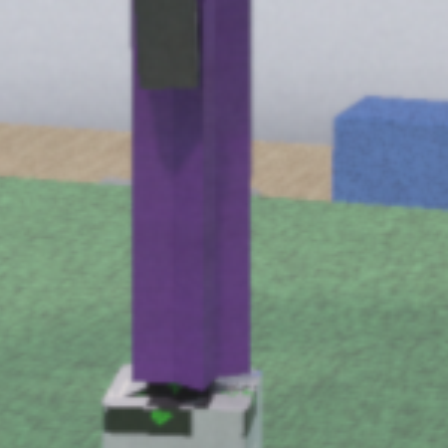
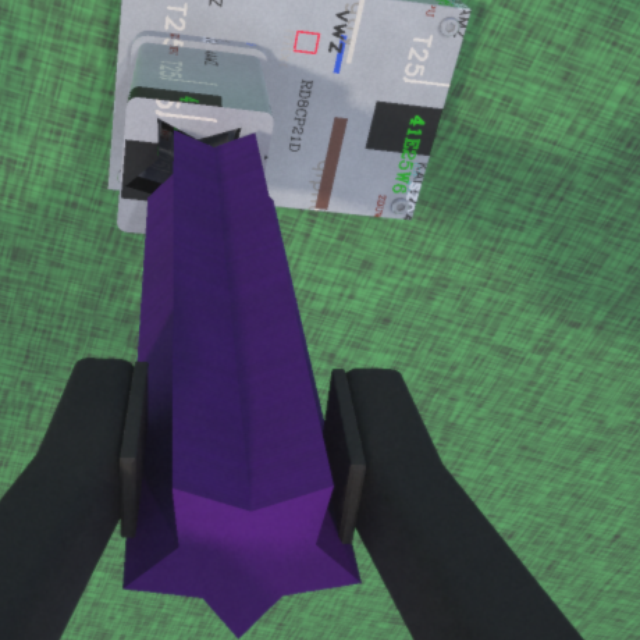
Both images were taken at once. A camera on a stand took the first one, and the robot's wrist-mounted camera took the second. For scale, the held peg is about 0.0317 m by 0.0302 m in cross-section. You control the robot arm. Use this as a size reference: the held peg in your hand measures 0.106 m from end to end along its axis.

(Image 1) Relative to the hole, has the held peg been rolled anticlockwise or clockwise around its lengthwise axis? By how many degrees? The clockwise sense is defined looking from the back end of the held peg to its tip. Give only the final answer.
5° anticlockwise
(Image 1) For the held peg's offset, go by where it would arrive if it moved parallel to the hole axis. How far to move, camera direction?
4.7 mm toward the camera.
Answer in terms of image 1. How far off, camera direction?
4.7 mm too far from the camera.
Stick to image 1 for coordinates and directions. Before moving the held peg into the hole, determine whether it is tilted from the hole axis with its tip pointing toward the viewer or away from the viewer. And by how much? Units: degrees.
1° toward
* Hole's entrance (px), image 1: (183, 387)
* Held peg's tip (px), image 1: (186, 373)
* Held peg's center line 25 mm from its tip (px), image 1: (186, 279)
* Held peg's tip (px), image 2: (212, 181)
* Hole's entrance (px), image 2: (193, 174)
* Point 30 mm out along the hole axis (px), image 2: (192, 236)
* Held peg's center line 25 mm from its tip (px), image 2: (216, 233)
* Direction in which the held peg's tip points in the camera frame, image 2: [-0.07, -0.48, 0.88]
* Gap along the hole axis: 2.4 mm
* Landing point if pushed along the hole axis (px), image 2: (211, 176)
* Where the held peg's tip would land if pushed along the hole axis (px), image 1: (186, 381)
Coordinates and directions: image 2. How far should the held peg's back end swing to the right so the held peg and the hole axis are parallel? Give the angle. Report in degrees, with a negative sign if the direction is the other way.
-1
